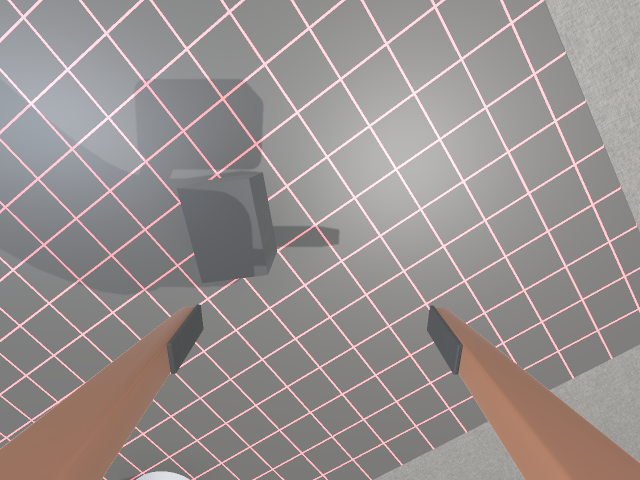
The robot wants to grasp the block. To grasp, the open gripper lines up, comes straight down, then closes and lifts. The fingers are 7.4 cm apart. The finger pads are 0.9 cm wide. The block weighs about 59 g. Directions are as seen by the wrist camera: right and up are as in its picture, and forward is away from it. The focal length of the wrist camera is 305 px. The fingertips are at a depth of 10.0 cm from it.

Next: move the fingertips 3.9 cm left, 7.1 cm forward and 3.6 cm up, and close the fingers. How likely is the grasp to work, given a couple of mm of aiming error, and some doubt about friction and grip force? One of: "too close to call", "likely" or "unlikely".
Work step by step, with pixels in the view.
Open fingertips: [181, 220] and [313, 221]
Their height above the table: 1.7 cm
Way in: clear.
The fingers overlap it by 2.2 cm from their tips.
Width at the pads: 3.5 cm
Once gripped, the pads press on it about 5° from head-on.
Weight: about 59 g
Center of mass: [234, 224], 0.2 cm horizontally from the middle of where it's gripped
The pads can hold that.
Answer: likely

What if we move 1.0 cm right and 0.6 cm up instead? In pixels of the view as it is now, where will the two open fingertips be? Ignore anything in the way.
[232, 299] and [457, 300]

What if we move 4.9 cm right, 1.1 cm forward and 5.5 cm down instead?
[348, 459] and [550, 459]
